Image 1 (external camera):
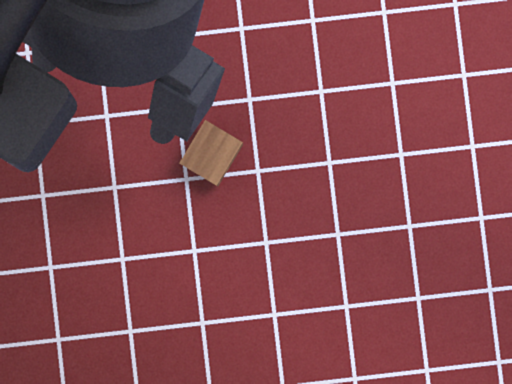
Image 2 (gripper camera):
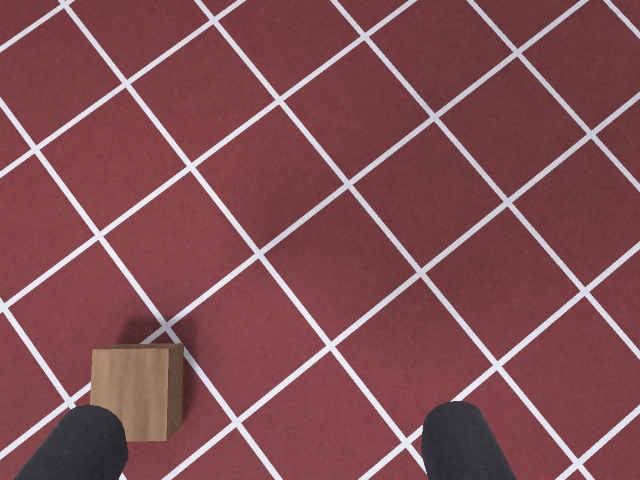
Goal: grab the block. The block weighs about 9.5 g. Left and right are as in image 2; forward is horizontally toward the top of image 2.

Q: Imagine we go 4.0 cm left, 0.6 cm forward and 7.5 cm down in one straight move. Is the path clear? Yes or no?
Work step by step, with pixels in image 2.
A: Path of the gripper's tip: (274, 435) to (189, 357)
Height above the table: 8.5 cm to 1.0 cm
After 7.3 cm, a finger hits the block at (95, 384).
Answer: No
